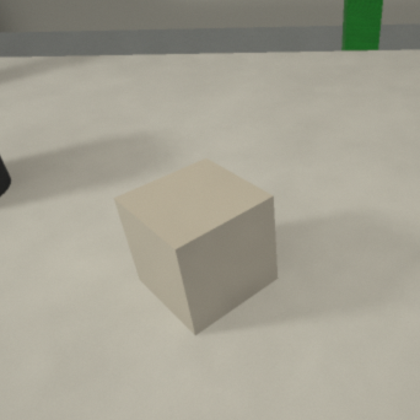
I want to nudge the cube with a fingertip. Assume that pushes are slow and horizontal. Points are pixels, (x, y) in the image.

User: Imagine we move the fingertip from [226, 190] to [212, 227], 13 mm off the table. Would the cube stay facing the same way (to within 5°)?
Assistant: Yes.
